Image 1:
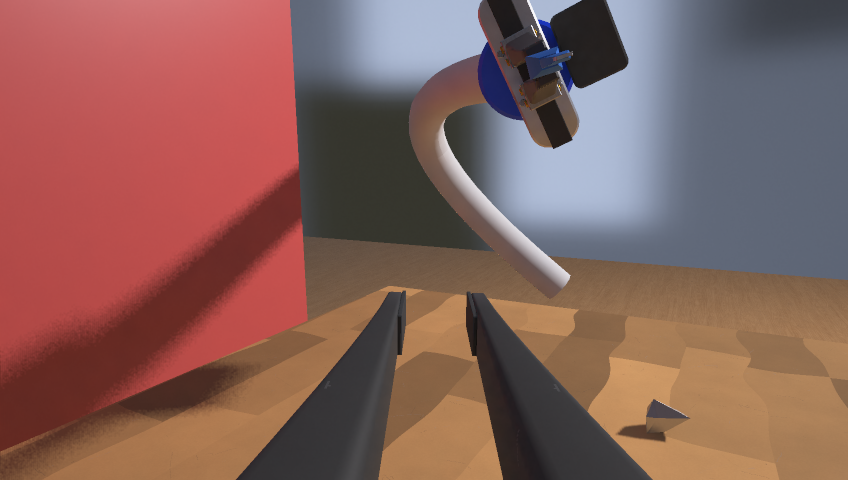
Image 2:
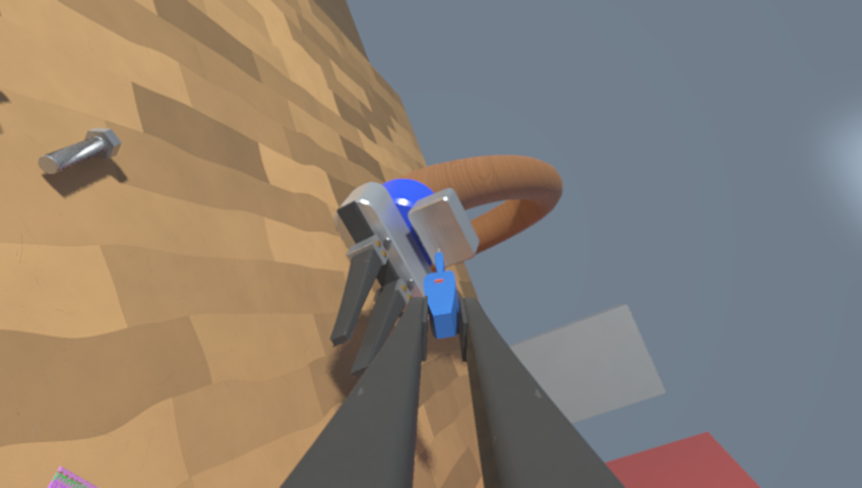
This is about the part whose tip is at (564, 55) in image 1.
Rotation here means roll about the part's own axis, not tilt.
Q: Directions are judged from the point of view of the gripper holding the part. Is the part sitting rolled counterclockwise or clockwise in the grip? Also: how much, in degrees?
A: 10° counterclockwise
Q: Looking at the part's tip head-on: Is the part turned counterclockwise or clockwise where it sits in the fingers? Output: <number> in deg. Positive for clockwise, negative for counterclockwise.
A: 10
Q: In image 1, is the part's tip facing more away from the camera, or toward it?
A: toward
